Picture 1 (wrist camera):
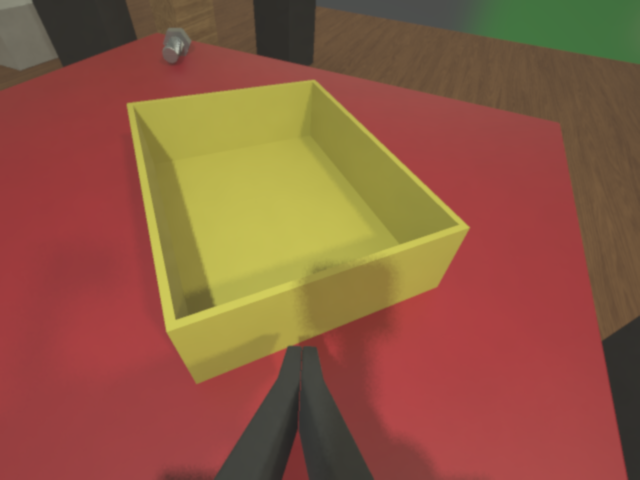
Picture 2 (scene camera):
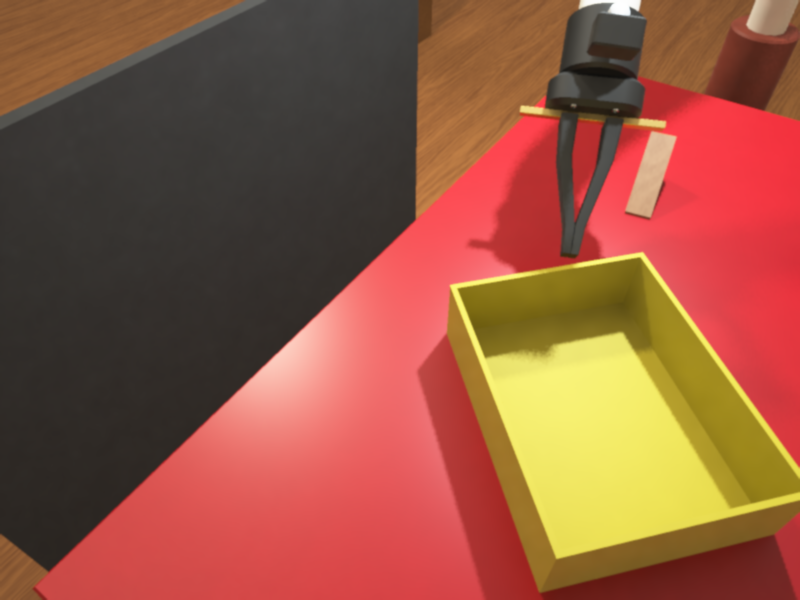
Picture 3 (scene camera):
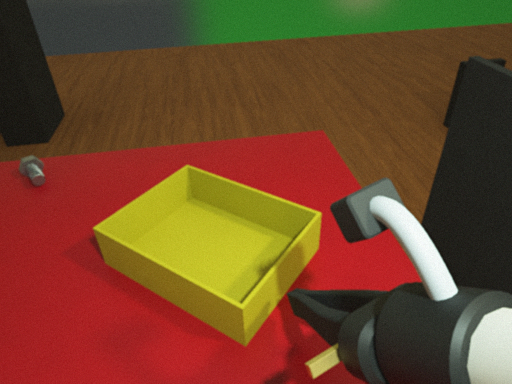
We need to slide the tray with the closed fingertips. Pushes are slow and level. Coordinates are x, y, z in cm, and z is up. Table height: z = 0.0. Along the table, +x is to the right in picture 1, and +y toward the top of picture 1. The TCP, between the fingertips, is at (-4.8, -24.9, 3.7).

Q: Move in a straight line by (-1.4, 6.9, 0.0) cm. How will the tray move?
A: It slides along with almost no turn.

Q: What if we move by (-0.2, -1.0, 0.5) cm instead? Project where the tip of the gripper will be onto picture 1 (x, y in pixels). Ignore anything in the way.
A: (294, 391)

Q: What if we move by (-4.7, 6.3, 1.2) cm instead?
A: (217, 241)
